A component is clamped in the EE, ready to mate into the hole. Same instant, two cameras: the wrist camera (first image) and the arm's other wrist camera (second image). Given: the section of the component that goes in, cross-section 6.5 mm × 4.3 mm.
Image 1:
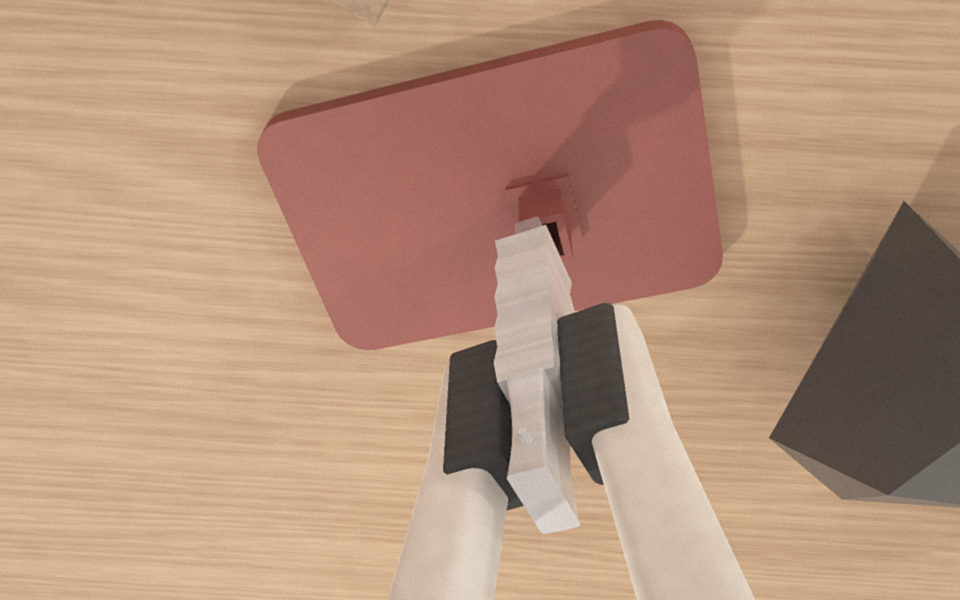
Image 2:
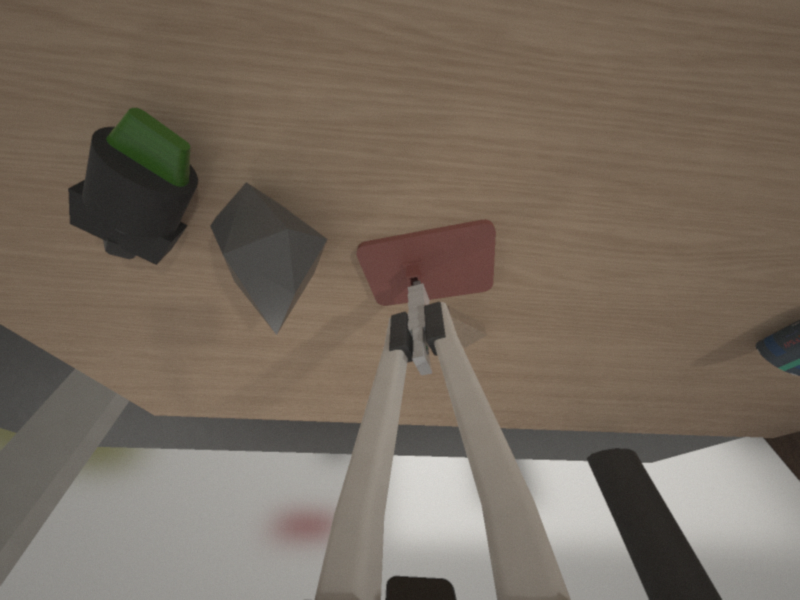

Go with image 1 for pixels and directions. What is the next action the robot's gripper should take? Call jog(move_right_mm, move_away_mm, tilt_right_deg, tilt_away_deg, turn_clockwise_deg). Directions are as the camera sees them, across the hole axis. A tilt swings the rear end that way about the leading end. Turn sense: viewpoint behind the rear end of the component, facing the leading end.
jog(2.4, 2.4, 0, -6, 7)
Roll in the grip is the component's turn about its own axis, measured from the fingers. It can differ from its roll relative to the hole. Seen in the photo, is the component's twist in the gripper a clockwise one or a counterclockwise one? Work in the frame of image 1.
It's a clockwise twist.
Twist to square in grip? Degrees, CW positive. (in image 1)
-3°
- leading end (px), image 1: x=532, y=232
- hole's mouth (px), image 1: x=546, y=241
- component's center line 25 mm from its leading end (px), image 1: x=536, y=327
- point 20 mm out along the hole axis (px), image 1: x=549, y=305
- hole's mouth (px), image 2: x=414, y=281
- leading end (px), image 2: x=418, y=285
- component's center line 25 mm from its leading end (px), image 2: x=419, y=313
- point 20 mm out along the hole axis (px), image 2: x=415, y=306
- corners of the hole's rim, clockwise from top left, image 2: x=409, y=278, x=417, y=276, x=419, y=285, x=411, y=286
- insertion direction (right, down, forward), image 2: [0.01, -0.74, 0.67]
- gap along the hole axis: 0.5 mm
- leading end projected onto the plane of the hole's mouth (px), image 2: x=418, y=284
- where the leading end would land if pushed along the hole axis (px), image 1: x=532, y=231
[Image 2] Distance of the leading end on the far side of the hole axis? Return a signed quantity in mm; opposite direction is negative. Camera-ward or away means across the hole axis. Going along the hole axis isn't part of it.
2.5
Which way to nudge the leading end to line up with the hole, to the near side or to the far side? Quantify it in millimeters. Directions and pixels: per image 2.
2.5 mm to the near side
